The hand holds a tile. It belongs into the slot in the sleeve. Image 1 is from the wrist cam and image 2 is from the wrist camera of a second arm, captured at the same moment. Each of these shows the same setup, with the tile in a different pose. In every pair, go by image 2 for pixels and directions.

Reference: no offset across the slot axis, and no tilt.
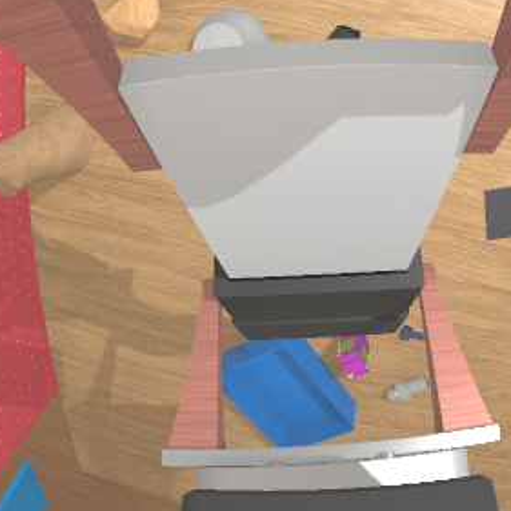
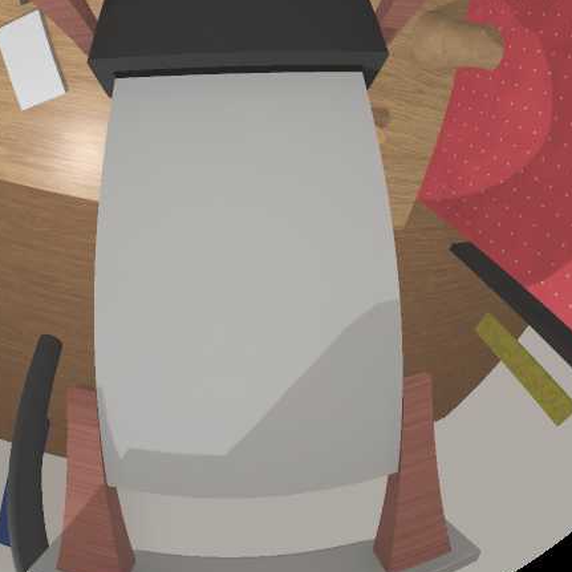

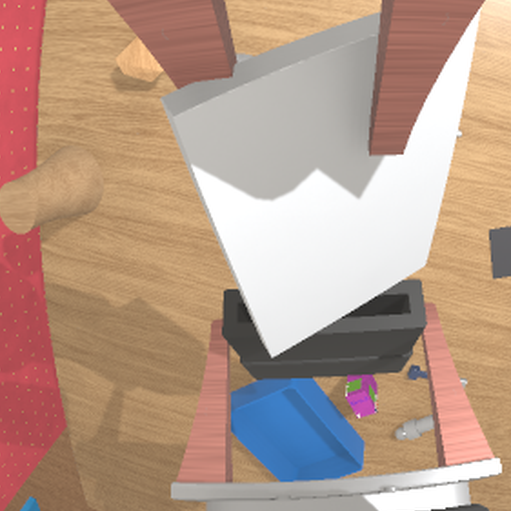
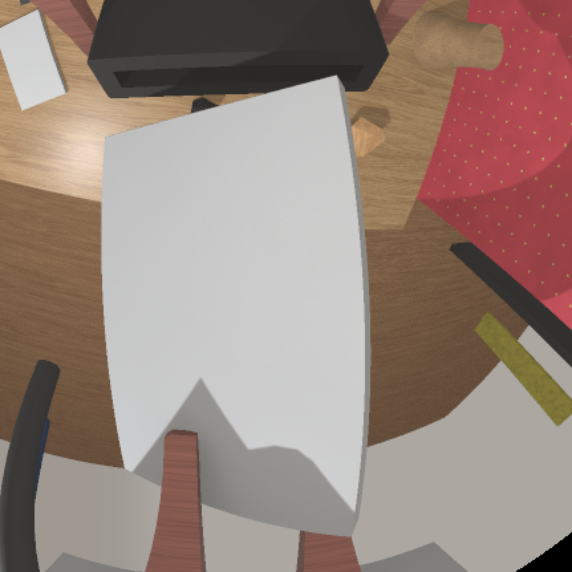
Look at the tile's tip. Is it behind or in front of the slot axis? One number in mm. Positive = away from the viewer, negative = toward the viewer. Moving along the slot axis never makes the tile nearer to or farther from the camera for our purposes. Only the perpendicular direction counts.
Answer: -2.8
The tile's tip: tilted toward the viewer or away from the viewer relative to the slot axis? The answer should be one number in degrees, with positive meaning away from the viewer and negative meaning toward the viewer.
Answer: -6

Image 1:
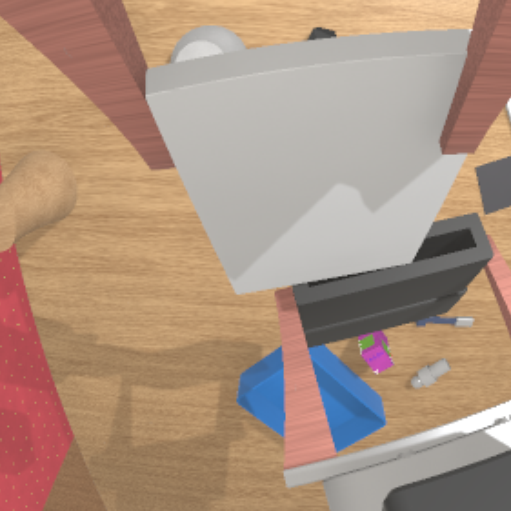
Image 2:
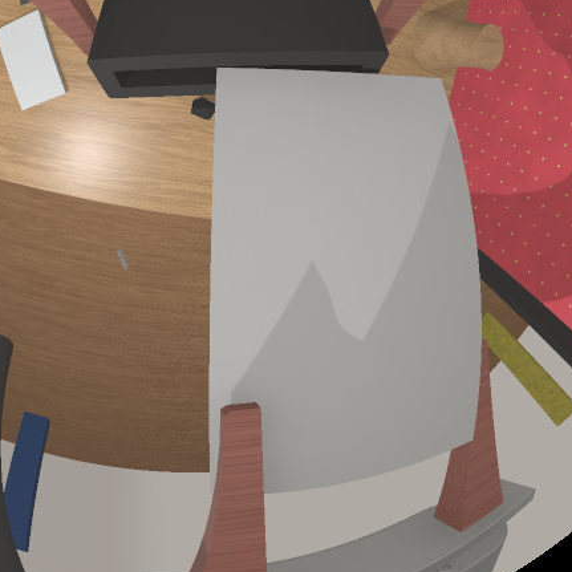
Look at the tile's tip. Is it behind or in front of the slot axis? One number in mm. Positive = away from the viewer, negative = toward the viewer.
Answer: 5.5

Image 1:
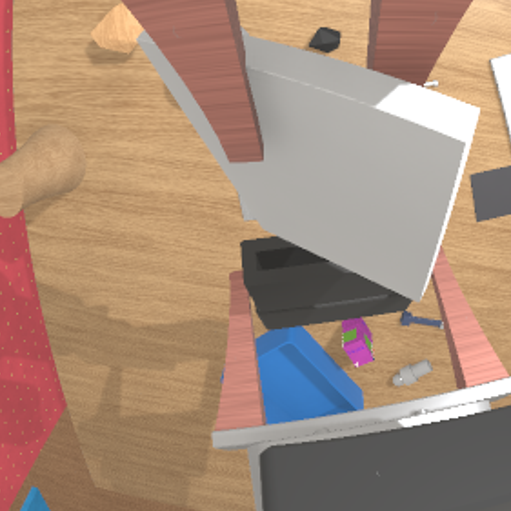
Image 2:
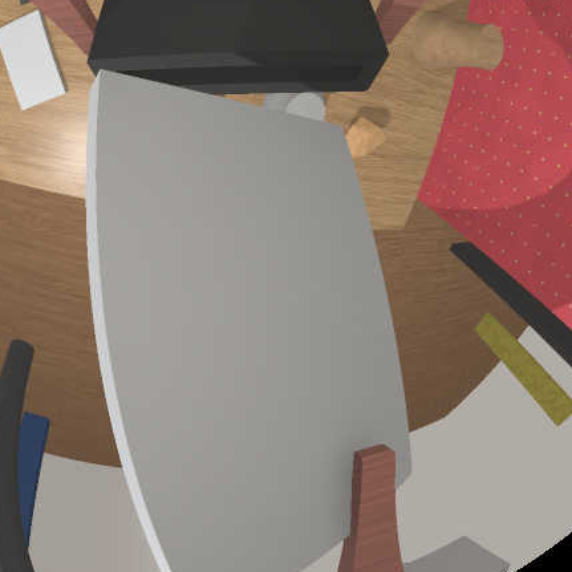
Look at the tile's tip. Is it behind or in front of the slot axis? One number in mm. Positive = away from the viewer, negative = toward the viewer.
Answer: -8.1
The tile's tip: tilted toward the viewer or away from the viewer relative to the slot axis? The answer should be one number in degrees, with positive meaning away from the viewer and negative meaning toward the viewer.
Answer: 1

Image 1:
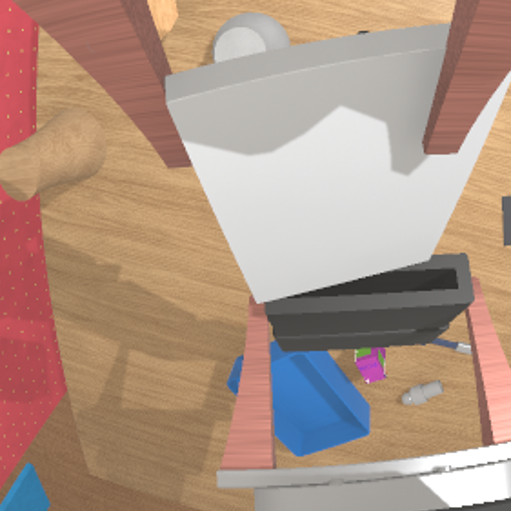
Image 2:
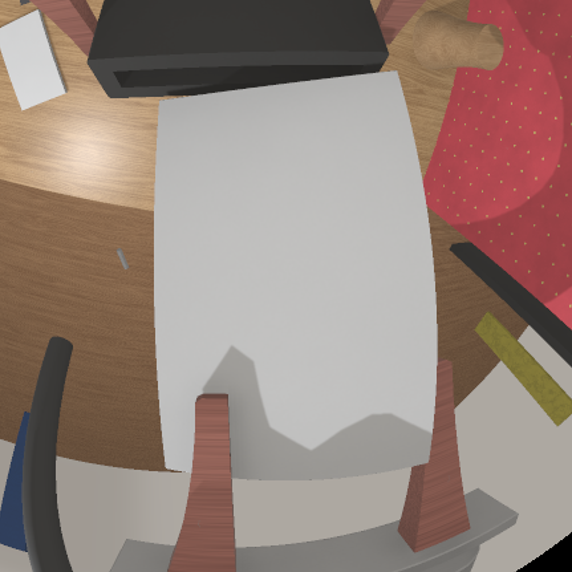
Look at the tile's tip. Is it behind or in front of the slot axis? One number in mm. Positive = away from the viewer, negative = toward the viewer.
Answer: 3.9
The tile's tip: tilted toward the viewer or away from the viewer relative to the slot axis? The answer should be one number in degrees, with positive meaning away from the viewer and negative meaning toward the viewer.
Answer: -3

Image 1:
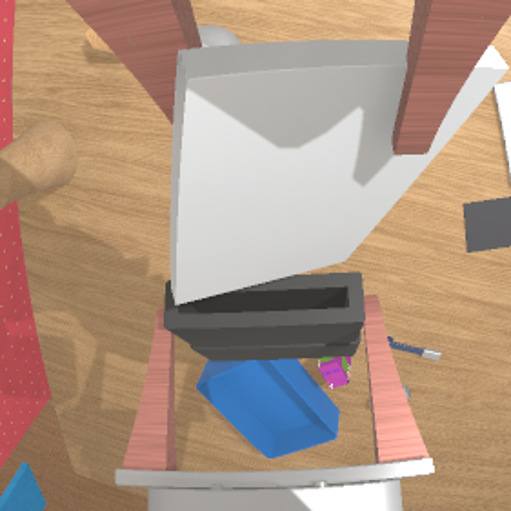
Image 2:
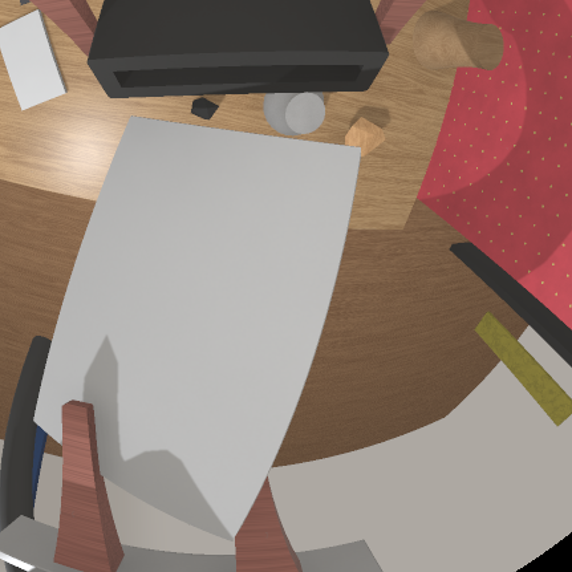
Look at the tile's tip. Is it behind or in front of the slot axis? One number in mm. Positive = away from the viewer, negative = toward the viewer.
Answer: 5.6
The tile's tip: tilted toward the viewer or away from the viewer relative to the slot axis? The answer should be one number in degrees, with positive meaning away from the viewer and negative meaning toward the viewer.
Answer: -2
